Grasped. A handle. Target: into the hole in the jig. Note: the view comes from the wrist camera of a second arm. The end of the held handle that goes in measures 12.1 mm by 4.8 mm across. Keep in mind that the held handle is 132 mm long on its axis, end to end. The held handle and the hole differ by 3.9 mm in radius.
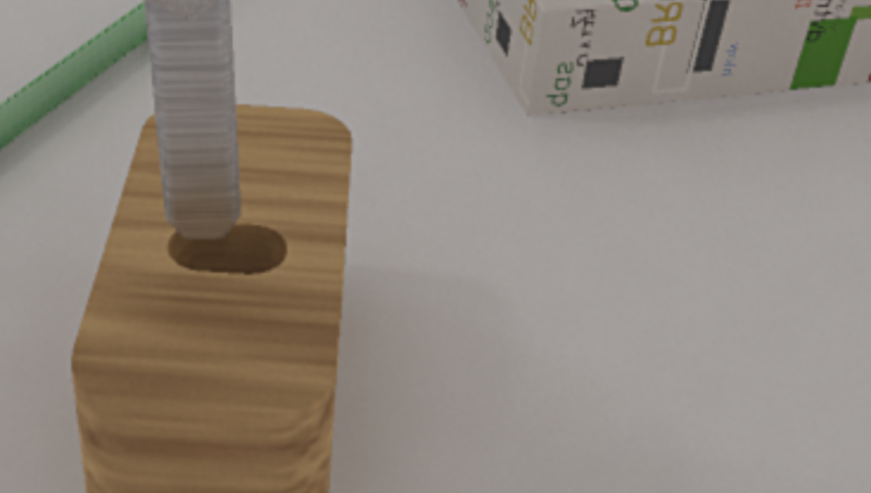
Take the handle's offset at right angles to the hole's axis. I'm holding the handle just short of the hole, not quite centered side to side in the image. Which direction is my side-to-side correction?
Rightward.
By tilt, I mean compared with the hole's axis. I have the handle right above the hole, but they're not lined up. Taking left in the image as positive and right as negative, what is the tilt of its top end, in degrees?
2°
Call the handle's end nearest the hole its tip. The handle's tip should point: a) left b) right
a
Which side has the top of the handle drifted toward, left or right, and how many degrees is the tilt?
Left, 2°
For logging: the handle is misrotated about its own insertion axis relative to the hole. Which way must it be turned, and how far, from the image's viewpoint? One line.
clockwise 6 degrees
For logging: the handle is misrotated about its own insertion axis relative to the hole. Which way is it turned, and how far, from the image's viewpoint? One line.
counterclockwise 6 degrees
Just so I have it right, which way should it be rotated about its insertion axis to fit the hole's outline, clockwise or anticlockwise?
Clockwise
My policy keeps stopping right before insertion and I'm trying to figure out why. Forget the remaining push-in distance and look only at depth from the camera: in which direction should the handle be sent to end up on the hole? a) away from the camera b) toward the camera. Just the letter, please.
a
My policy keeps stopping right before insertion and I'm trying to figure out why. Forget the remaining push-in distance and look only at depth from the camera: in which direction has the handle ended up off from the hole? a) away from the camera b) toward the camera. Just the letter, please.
b
